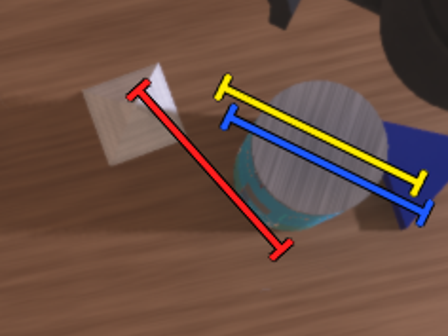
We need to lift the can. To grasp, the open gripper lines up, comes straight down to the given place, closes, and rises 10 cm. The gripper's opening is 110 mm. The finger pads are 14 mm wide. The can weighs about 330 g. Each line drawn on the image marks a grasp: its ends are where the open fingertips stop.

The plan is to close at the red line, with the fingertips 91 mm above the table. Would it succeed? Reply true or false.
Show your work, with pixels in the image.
Open fingertips: [138, 89] and [281, 249]
Way in: clear.
Between the pads: nothing. They close 3 mm to the side of it.
Answer: false
